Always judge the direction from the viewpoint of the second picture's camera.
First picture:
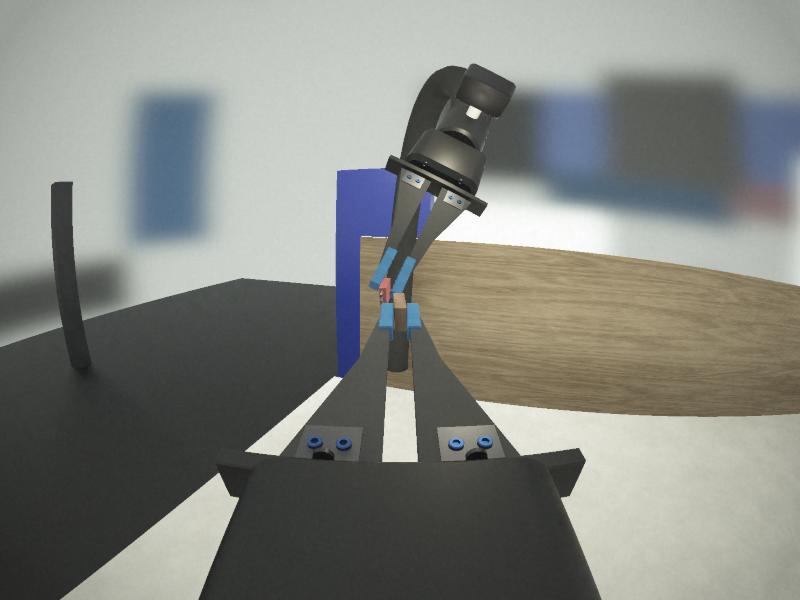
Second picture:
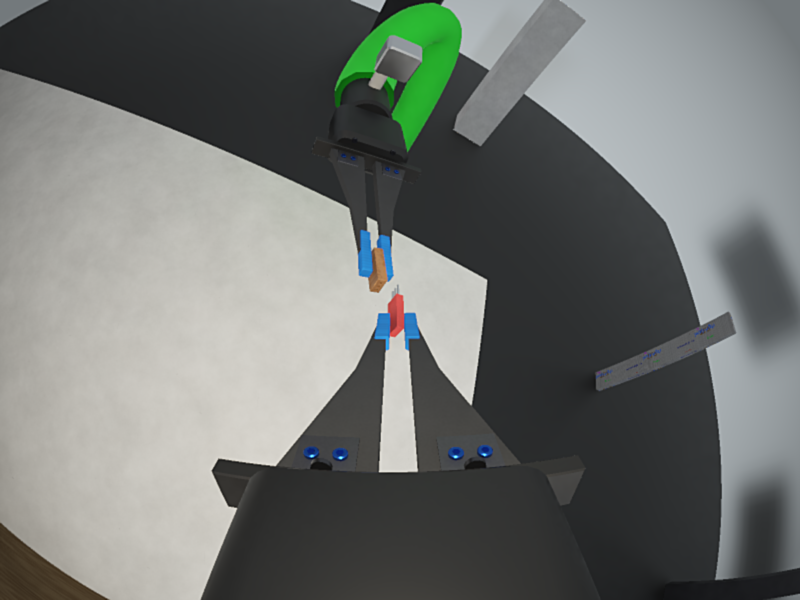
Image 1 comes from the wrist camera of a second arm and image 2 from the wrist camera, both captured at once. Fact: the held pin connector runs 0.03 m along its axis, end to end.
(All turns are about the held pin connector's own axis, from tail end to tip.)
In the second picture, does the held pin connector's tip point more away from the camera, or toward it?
away
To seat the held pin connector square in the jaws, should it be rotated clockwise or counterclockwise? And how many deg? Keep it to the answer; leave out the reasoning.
counterclockwise, 27°
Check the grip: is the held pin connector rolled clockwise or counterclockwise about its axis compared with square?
clockwise
